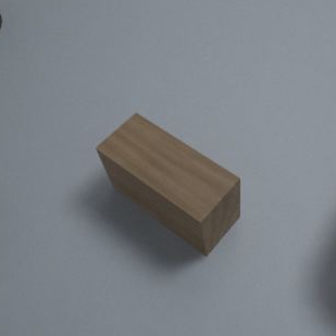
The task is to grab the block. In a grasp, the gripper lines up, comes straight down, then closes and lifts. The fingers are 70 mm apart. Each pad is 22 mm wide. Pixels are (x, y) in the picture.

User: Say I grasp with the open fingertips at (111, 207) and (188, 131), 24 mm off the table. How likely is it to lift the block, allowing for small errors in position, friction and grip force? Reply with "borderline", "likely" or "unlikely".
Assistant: likely
